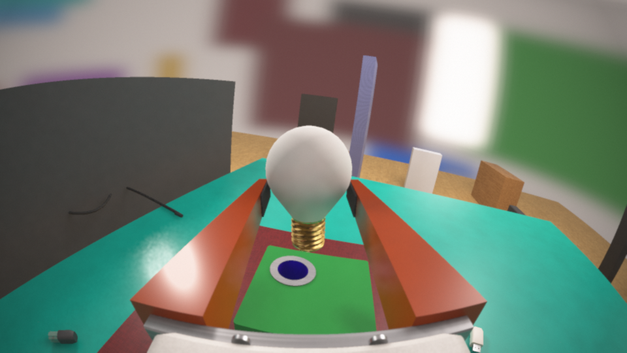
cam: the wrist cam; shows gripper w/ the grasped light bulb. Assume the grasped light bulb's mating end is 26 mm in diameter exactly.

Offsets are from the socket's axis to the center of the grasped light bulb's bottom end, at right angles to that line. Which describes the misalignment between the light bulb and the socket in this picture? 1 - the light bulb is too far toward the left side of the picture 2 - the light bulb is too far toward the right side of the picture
2
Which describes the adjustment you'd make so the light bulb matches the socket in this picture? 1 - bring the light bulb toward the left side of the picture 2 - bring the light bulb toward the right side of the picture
1
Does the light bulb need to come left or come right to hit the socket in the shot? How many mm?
Left, 9.4 mm
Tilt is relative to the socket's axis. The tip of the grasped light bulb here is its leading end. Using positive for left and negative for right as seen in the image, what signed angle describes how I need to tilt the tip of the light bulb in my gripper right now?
6°
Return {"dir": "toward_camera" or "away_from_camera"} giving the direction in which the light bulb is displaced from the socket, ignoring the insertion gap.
{"dir": "toward_camera"}
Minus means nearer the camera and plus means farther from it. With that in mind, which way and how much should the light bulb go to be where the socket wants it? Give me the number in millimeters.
+6.3 mm
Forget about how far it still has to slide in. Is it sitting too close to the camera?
Yes
